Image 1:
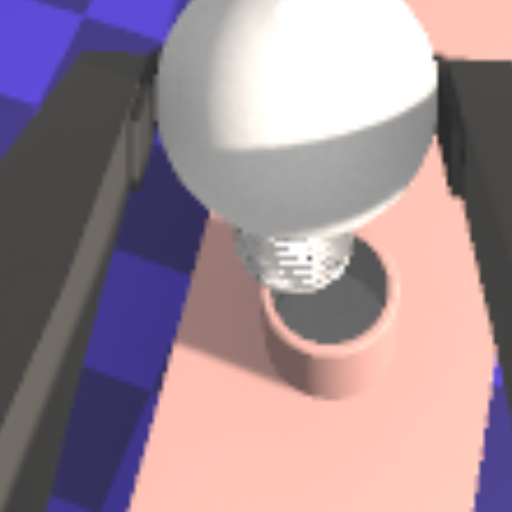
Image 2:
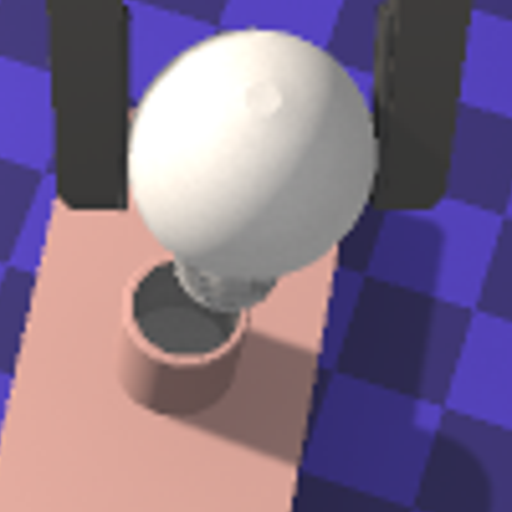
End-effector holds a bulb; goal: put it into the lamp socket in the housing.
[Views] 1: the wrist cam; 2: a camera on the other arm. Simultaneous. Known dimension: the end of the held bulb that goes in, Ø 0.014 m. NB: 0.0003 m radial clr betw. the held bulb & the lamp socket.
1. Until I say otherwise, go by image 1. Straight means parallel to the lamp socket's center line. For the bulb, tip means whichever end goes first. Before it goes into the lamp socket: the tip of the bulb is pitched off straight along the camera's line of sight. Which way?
Toward the lens

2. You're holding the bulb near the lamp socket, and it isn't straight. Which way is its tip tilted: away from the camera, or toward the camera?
toward

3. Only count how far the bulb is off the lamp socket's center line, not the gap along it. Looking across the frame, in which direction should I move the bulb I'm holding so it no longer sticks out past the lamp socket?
To the right.

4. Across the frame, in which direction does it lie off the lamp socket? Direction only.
left

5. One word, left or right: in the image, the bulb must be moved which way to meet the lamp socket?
right

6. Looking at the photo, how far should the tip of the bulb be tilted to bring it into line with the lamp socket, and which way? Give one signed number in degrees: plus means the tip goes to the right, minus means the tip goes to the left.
2°
